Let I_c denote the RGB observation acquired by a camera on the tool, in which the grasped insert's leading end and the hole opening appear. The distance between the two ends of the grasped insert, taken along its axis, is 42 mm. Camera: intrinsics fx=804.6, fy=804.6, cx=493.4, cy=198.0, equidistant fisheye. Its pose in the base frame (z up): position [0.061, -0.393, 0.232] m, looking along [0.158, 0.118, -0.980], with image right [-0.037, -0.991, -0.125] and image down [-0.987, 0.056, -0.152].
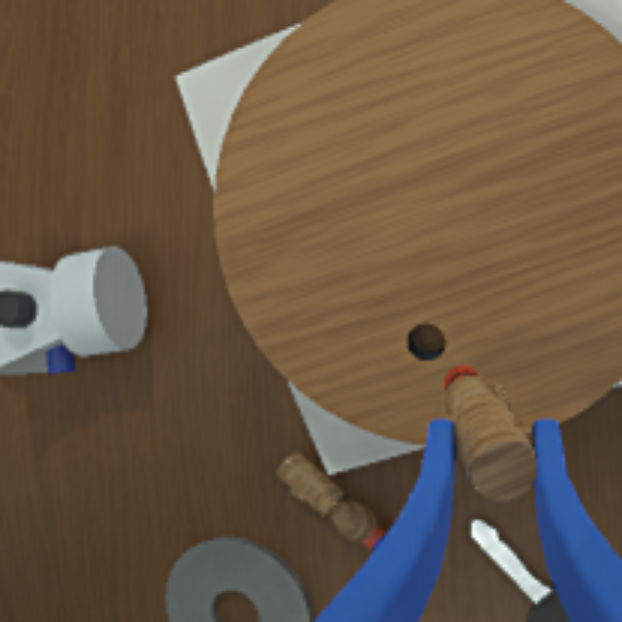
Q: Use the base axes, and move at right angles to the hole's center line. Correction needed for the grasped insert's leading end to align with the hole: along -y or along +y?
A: +y
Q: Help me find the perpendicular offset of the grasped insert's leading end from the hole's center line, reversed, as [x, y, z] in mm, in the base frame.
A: [4.5, 7.8, 1.8]
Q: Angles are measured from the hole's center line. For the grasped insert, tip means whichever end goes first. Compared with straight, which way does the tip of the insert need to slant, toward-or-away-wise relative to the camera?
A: Toward the camera
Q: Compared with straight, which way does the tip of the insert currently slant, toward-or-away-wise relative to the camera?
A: Away from the camera
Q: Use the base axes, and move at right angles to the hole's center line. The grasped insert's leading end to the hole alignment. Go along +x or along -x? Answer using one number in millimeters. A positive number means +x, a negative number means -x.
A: 4
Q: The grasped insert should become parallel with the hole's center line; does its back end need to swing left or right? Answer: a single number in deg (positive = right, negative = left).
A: -11
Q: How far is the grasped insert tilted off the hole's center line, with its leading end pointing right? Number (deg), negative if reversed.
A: -11
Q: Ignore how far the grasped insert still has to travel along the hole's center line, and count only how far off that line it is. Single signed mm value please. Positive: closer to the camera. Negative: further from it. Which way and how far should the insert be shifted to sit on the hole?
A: 2
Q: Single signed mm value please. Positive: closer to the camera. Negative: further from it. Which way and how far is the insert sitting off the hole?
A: -2
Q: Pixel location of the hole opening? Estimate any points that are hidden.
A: (426, 342)
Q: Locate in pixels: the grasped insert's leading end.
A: (462, 382)
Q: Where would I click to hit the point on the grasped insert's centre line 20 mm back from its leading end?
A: (479, 418)
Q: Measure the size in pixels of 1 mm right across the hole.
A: 5.0
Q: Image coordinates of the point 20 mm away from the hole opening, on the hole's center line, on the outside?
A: (412, 373)
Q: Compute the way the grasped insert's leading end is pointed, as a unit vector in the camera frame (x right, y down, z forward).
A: [-0.18, -0.08, 0.98]
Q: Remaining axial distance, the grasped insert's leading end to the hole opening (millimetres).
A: 12 mm
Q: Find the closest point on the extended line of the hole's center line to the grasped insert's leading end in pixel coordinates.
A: (418, 359)
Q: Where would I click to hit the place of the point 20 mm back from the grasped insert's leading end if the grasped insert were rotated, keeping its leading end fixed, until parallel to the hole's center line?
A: (452, 421)
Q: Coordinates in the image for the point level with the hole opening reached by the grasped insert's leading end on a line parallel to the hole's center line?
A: (466, 363)
